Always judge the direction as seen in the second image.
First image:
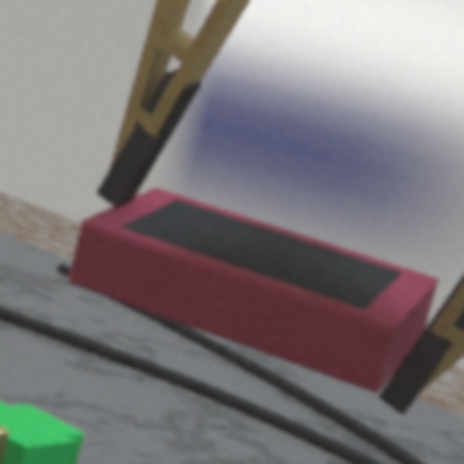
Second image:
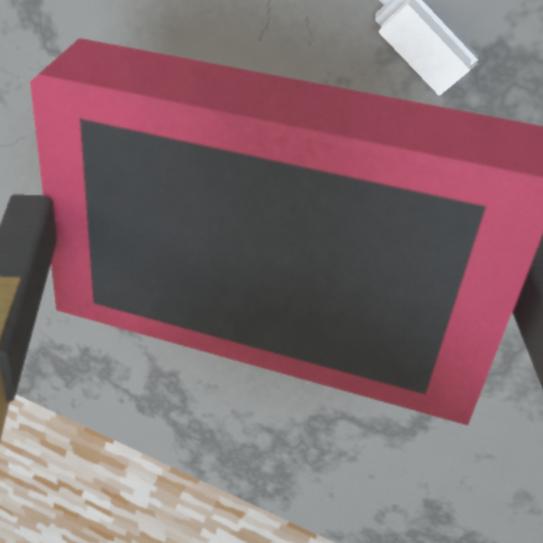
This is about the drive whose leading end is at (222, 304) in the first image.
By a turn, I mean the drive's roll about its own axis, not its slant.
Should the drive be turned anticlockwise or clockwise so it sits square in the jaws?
Anticlockwise

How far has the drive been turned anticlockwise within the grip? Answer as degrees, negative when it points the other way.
-17.8
